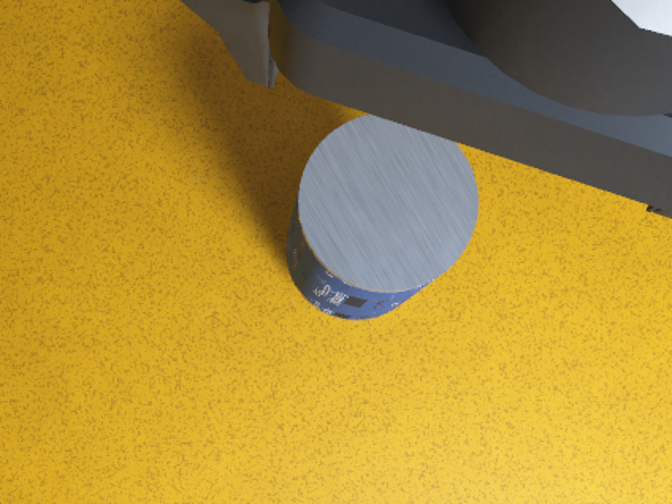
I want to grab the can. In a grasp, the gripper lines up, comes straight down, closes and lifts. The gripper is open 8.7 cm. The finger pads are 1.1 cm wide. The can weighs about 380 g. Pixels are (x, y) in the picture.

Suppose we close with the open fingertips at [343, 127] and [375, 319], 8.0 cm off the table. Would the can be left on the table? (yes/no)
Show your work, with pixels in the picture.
Way in: clear.
The fingers overlap it by 3.0 cm from their tips.
Width at the pads: 7.3 cm
Once gripped, the pads press on it about 5° from head-on.
Weight: about 380 g
Center of mass: [369, 229], 0.9 cm horizontally from the middle of where it's gripped
The pads can hold that.
Answer: no
